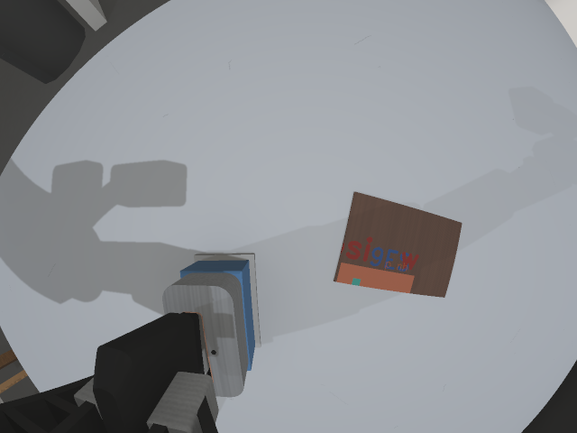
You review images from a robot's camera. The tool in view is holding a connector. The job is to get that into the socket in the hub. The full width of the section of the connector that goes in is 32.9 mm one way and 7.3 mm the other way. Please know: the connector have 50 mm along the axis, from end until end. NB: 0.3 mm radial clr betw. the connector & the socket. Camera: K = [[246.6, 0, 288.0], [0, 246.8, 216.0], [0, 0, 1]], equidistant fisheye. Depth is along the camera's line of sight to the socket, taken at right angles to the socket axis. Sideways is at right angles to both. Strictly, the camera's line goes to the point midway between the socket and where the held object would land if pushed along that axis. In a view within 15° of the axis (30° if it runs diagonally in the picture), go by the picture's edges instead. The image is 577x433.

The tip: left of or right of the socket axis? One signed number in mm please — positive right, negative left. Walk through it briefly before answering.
Tip at (193, 353), socket at (197, 351)
Gap along the axis ≈ 4.6 mm
Pushed straight in, it lands at (197, 347)
Its miss has a component of 2.0 px left
Scale that way ≈ 2.56 px/mm
Offset = 2.0 / 2.56 = 0.8 mm
Answer: -0.8
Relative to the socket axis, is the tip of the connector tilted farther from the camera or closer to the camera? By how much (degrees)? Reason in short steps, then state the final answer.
Tip at (193, 353)
30 mm back along its center line: (155, 391)
If it were straight, that would be at (163, 403)
The difference has a component of 5.0 px closer to the camera
At about 2.06 px/mm, that's 5.0 / 2.06 = 2.4 mm
Its back end leans asin(2.4 / 30) = 5° that way, so its tip points farther from the camera
Answer: 5° farther
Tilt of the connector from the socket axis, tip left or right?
Right
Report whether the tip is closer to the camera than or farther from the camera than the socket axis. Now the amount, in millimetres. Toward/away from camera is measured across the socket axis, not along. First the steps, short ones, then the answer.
Tip at (193, 353), socket at (197, 351)
Gap along the axis ≈ 4.6 mm
Pushed straight in, it lands at (197, 347)
Its miss has a component of 2.7 px closer to the camera
Scale that way ≈ 1.93 px/mm
Offset = 2.7 / 1.93 = 1.4 mm
Answer: 1.4 mm closer
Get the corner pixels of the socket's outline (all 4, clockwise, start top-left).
(181, 312), (201, 313), (213, 384), (195, 382)
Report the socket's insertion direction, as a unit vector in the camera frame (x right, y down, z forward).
[-0.04, 0.00, 1.00]
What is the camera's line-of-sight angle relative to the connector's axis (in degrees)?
33
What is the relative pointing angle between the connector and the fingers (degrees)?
8
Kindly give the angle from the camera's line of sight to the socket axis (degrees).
36
